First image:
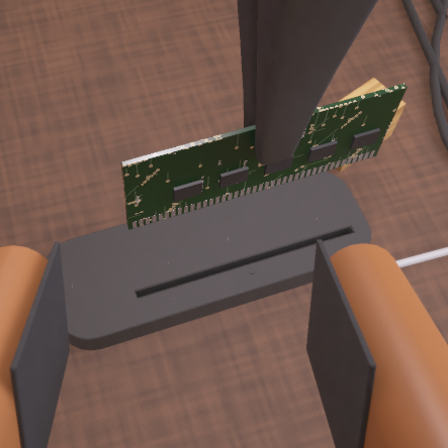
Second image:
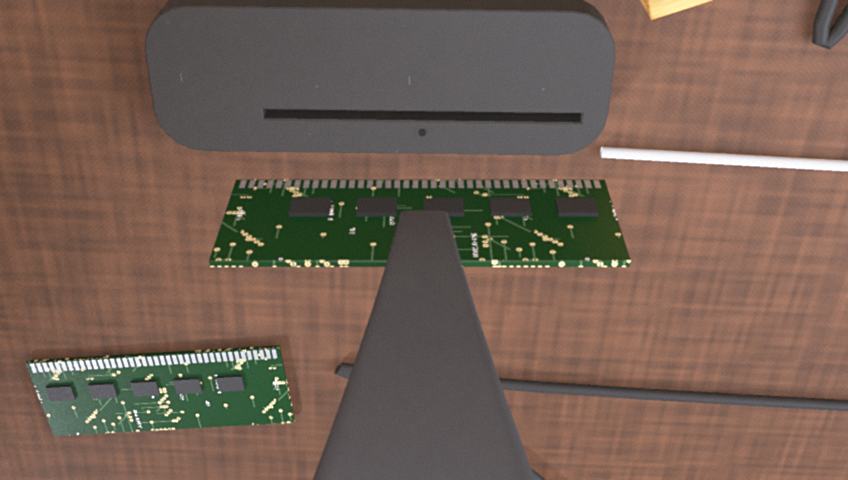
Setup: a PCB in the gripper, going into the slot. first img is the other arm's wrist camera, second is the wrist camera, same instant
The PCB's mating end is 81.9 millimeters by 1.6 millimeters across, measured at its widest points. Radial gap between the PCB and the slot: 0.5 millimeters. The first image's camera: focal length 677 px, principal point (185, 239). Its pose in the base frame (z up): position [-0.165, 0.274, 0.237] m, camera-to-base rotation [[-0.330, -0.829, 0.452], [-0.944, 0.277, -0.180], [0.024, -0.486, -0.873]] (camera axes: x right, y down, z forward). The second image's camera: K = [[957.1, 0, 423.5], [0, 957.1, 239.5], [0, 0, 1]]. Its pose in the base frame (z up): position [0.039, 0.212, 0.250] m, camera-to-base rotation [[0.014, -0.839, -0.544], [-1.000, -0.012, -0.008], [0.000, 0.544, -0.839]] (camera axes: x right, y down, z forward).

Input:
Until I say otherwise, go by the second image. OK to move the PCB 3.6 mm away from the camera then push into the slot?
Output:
Yes. It's already straight, so go ahead.
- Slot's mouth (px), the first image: (247, 260)
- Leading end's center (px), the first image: (255, 189)
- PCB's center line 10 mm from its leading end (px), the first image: (259, 171)
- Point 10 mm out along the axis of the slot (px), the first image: (250, 247)
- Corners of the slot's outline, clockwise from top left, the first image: (137, 290), (348, 226), (351, 232), (139, 297)
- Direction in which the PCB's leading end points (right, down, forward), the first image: [-0.02, 0.49, 0.87]
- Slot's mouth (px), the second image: (422, 116)
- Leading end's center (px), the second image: (420, 182)
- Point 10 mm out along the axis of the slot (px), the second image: (422, 133)
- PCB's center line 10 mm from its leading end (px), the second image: (420, 205)
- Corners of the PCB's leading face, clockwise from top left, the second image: (244, 179), (596, 179), (595, 185), (245, 185)
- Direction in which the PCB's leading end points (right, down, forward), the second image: [0.00, -0.54, 0.84]
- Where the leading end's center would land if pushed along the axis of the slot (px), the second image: (420, 103)
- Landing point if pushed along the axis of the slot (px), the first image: (242, 252)
